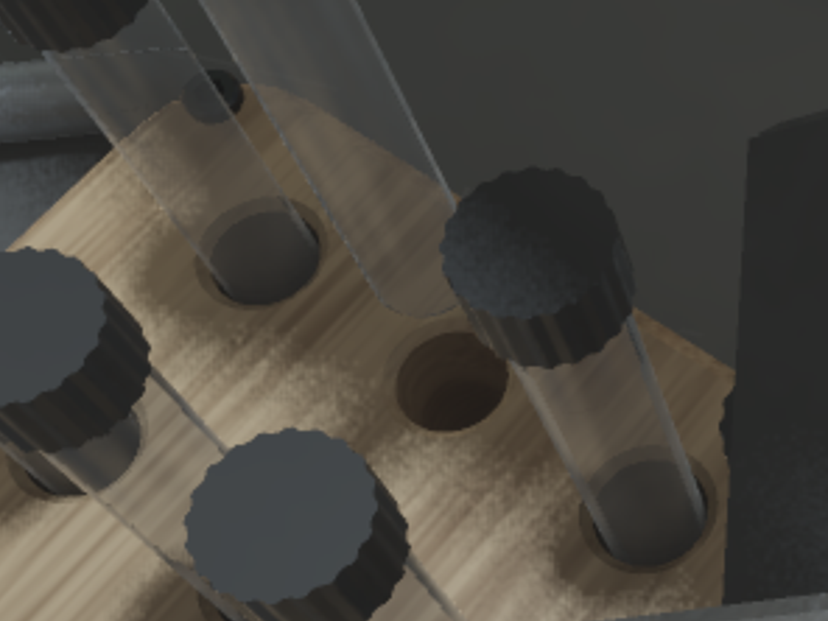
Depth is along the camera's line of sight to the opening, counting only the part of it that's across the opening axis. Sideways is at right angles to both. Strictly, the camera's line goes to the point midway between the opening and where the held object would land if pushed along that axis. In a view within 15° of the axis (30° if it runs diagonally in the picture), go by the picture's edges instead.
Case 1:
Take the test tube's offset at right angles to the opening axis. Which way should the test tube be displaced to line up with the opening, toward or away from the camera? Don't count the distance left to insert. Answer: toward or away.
toward
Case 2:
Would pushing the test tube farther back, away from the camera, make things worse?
Yes
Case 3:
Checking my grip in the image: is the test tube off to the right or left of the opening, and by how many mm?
Right, 2.8 mm
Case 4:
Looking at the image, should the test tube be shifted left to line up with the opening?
Yes
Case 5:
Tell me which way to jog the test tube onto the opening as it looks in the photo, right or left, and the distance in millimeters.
Left, 2.8 millimeters
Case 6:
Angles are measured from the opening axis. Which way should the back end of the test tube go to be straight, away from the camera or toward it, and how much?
Toward the camera, 4 degrees.
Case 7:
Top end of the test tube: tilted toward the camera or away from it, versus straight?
Away
